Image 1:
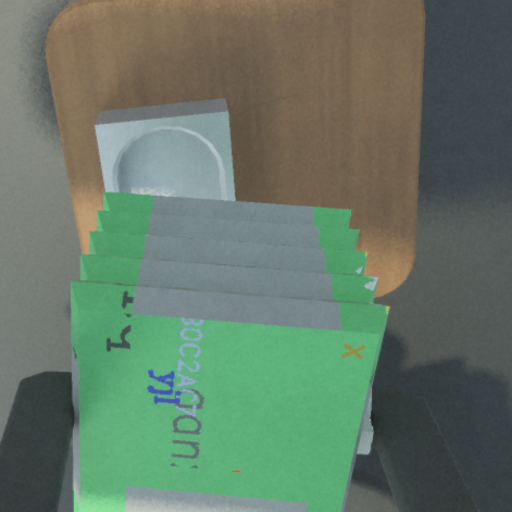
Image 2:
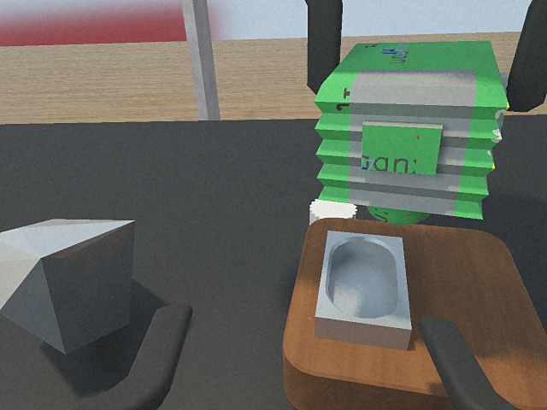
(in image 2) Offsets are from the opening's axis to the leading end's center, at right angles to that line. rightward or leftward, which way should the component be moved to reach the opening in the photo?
leftward

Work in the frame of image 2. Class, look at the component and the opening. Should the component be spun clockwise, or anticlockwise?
anticlockwise

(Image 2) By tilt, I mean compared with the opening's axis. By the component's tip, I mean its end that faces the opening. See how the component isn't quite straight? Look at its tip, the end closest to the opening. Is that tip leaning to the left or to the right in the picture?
Right

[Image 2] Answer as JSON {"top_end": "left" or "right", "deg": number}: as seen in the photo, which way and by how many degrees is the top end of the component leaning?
{"top_end": "left", "deg": 3}
